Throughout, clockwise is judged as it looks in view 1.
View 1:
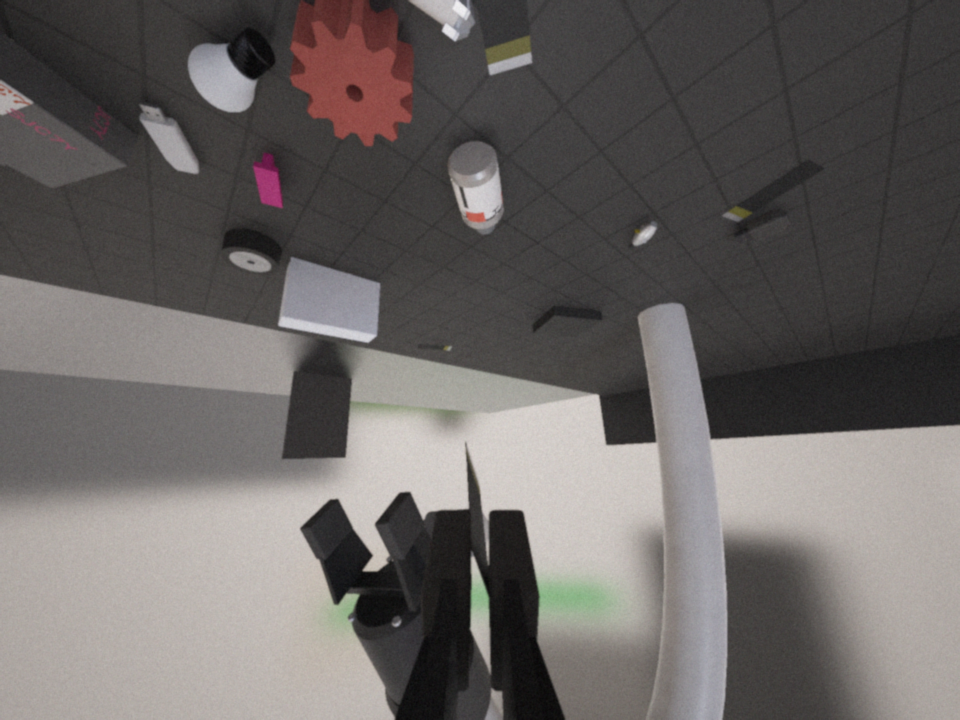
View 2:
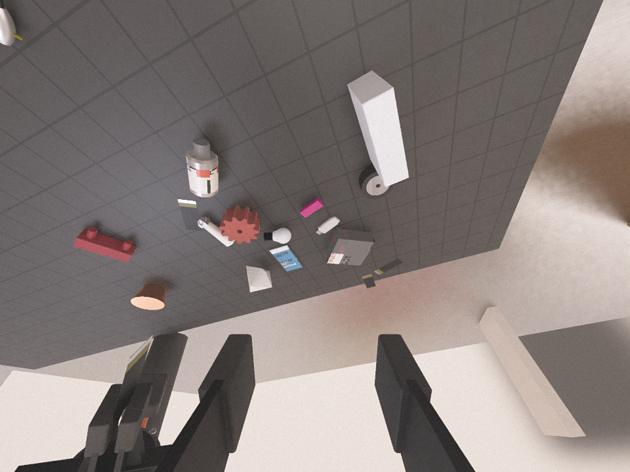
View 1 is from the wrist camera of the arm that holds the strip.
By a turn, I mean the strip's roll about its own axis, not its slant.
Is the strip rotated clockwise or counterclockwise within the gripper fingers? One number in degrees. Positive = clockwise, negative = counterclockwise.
-16
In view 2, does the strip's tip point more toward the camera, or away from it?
Toward
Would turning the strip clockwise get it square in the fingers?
Yes
